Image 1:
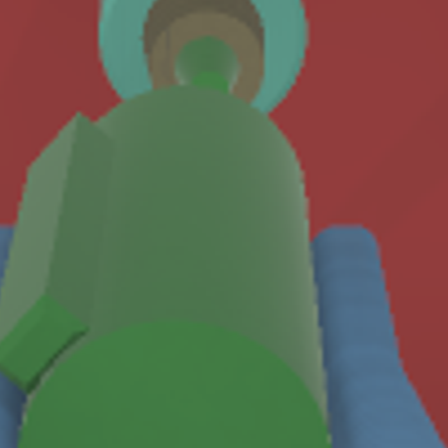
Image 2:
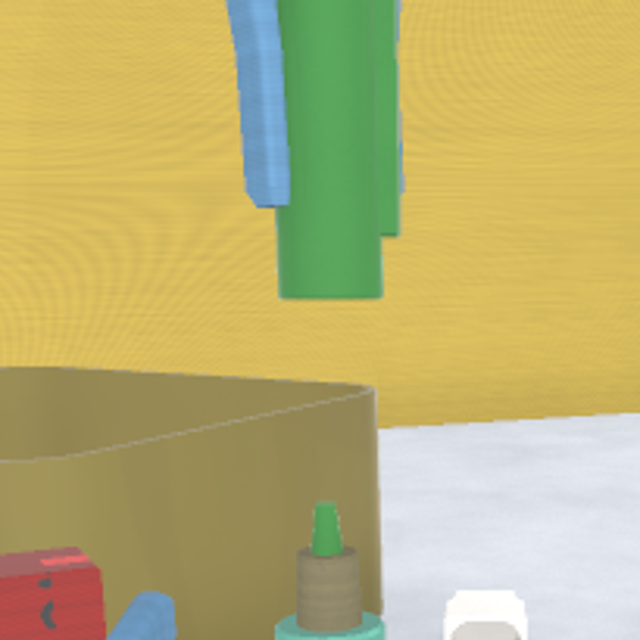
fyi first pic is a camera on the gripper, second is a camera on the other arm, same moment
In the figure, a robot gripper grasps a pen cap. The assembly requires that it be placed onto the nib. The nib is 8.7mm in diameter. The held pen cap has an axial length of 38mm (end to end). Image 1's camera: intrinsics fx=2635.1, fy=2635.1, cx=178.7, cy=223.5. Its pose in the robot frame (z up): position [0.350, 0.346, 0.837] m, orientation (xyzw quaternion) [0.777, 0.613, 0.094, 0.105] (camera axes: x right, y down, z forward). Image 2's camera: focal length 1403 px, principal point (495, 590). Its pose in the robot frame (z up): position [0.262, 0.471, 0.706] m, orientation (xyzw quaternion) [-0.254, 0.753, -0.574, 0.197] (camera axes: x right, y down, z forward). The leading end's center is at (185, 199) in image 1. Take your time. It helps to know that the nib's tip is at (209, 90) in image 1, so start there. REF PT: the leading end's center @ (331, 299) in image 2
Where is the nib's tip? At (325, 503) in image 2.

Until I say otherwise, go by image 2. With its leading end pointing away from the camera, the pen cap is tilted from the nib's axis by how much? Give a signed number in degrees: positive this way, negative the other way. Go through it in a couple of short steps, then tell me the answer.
If it were straight, the pen cap would be seen about 87° from end-on
It's seen about 89° from end-on
Its rear end leans 89 - 87 = 2° farther from the camera, so its leading end points closer to the camera
Final answer: -2
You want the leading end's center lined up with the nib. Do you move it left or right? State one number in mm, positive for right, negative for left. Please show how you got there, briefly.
Leading end at (331, 299), nib at (325, 503)
Gap along the axis ≈ 26.3 mm
Pushed straight on, it lands at (338, 501)
Its miss has a component of 13.4 px right
Scale that way ≈ 7.64 px/mm
Offset = 13.4 / 7.64 = 1.8 mm
Final answer: -1.8
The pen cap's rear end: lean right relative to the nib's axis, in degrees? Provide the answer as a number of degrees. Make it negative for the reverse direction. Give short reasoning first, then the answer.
Leading end at (331, 299)
30 mm back along its center line: (324, 50)
If it were straight, that would be at (322, 48)
The difference has a component of 2.2 px right
At about 8.24 px/mm, that's 2.2 / 8.24 = 0.3 mm
Its rear end leans asin(0.3 / 30) = 1° that way, so its leading end points left
Final answer: 1
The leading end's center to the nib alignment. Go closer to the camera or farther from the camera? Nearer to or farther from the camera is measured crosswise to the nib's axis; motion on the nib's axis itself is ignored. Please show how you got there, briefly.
Image 2: leading end at (331, 299), nib at (325, 503)
Image 1: leading end at (185, 199), nib at (209, 90)
Let g be the gap along the axis, d the offset away from image 2's camera, and s the offset to the right in image 2
s ≈ 1.8 mm
In image 2 it looks 26.0 mm out along the axis: 0.98 g + 0.2 d = 26.0
In image 1 it looks 5.9 mm out along the axis: 0.23 g + 0.75 d - 0.62 s = 5.9
Solving: g = 26.3 mm, d = 1.3 mm
Final answer: closer
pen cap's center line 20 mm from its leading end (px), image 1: (180, 323)
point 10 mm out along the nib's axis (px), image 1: (214, 127)
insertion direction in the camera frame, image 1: [-0.02, -0.28, 0.96]
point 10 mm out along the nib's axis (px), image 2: (322, 427)
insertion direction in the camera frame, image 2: [0.01, 0.96, 0.26]
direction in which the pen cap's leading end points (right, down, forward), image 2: [0.00, 0.98, 0.22]
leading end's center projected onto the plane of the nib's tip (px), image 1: (177, 91)
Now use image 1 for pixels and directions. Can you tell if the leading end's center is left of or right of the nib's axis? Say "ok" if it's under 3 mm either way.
ok
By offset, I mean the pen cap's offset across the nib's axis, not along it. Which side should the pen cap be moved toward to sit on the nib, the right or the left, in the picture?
right
